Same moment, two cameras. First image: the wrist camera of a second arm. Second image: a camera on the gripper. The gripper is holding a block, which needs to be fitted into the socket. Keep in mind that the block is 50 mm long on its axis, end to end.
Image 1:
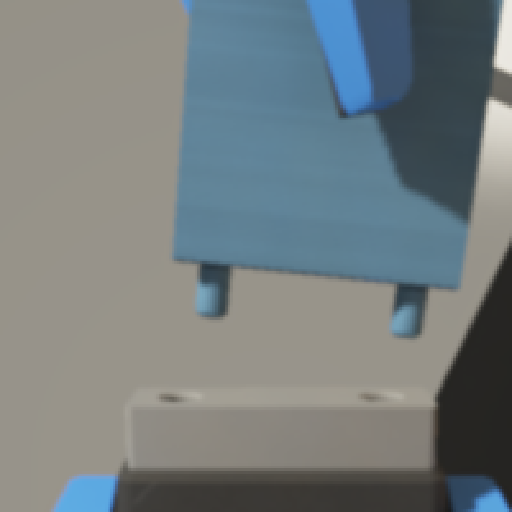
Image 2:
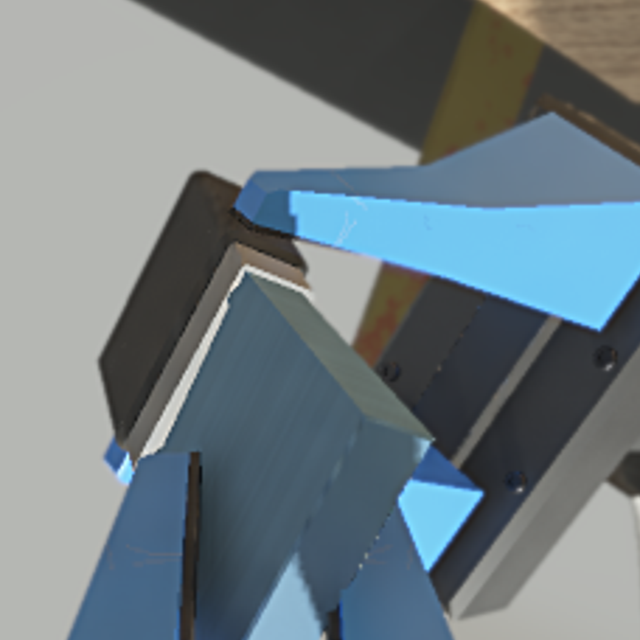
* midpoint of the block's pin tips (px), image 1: (308, 326)
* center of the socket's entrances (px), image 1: (281, 396)
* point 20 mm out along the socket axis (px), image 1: (281, 236)
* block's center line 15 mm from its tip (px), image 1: (321, 210)
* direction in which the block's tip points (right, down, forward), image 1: [-0.10, 0.95, 0.29]
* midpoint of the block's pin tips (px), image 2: (202, 379)
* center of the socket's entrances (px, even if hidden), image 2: (221, 386)
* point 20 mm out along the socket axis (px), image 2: (250, 459)
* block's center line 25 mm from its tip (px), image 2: (251, 462)
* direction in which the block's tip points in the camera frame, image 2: [-0.27, -0.47, 0.84]
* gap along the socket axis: 8 mm
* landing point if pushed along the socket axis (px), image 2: (192, 352)
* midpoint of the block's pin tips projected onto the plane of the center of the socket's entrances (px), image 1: (308, 386)

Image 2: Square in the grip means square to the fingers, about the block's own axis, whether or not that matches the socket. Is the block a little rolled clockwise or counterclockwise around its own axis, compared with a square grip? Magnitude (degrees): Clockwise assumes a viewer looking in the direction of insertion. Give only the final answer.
27° clockwise

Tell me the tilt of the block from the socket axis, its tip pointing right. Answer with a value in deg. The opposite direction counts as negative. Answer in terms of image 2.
-5

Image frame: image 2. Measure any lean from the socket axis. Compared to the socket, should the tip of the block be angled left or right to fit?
Right.

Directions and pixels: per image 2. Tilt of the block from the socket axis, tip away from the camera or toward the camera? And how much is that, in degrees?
4° away

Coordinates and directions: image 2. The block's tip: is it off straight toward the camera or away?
Away, by 4°.

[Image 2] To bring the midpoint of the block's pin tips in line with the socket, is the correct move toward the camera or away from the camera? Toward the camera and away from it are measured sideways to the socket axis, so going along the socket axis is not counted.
away

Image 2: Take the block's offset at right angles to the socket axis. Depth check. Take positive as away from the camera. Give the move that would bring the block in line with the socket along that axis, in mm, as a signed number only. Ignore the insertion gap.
+7

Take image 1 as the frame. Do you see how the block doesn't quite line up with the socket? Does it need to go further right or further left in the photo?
It needs to go further left.

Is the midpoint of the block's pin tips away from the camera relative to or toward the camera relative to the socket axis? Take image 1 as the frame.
away

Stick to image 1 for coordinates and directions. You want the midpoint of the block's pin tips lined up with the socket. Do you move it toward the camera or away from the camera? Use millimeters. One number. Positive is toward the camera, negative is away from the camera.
7
